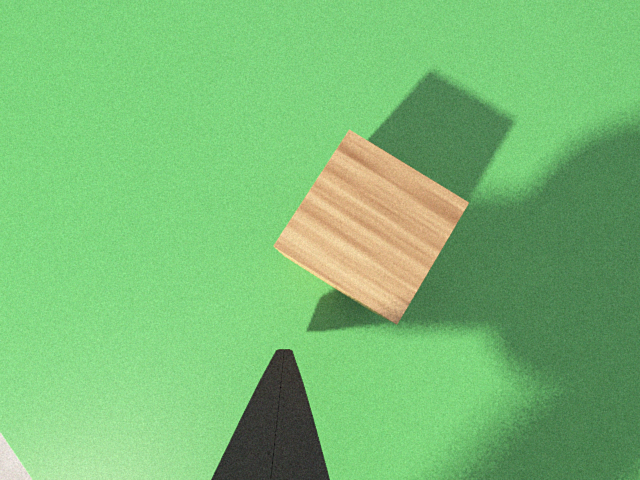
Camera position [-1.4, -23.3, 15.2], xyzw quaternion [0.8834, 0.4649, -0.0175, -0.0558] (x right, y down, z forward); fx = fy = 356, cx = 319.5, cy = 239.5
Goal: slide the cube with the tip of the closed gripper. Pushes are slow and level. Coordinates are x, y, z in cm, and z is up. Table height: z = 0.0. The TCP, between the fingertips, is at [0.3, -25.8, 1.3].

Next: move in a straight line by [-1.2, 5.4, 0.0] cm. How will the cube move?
It slides, and turns counterclockwise by about 30° (seen from above).

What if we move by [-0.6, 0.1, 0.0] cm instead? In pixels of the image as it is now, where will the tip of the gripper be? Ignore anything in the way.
[279, 341]

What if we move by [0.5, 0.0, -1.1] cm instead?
[293, 360]

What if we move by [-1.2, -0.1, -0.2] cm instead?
[266, 331]

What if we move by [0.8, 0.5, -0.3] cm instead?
[309, 364]
